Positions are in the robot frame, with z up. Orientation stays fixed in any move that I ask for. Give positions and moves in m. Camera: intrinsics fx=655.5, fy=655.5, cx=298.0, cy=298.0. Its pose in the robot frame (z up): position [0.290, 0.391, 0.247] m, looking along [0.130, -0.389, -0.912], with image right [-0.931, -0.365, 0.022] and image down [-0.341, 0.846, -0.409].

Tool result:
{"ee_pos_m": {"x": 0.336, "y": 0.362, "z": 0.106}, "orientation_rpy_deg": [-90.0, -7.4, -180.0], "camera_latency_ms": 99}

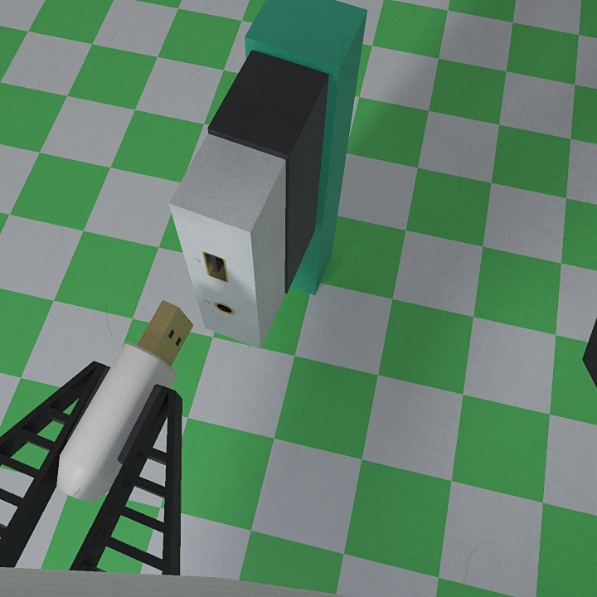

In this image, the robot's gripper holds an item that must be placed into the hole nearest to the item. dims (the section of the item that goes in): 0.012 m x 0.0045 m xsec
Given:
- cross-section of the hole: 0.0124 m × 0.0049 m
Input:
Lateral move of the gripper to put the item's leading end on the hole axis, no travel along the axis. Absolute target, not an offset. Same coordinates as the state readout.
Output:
{"x": 0.334, "y": 0.362, "z": 0.101}
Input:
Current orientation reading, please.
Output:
[-90.0, -7.4, -180.0]
